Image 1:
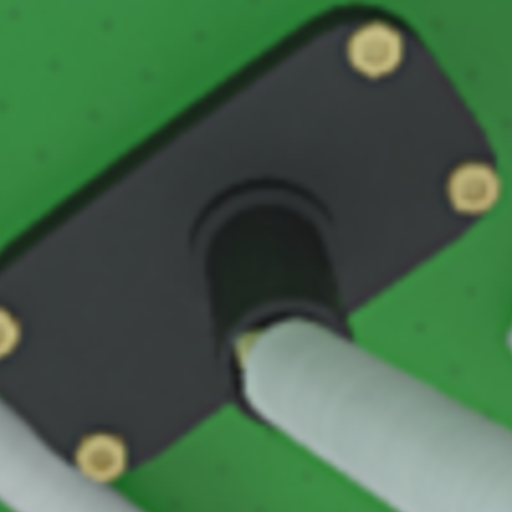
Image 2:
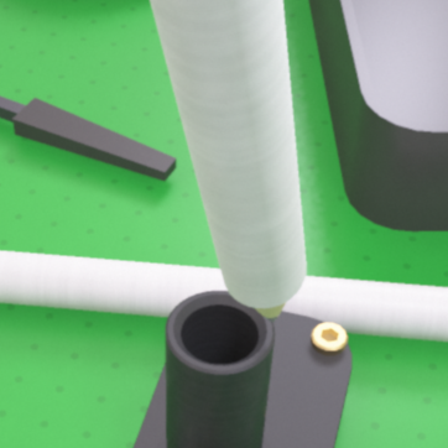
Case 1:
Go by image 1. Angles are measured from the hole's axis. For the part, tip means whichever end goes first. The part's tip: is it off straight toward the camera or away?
Away, by 4.8°.

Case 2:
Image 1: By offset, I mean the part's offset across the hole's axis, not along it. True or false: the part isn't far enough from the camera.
True

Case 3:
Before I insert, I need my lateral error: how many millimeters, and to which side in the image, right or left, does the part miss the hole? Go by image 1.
5.0 mm, left

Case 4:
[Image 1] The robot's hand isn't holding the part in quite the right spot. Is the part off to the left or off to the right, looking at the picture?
It's off to the left.

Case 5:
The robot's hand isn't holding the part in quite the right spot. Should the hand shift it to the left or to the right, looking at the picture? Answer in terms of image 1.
It should shift it to the right.

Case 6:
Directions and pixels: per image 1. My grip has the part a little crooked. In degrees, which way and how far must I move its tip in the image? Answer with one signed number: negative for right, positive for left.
-18.5°

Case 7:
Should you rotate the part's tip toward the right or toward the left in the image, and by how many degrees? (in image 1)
Toward the right, 18.5°

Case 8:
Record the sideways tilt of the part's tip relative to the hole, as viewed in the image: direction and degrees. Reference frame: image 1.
Left, 18.5°
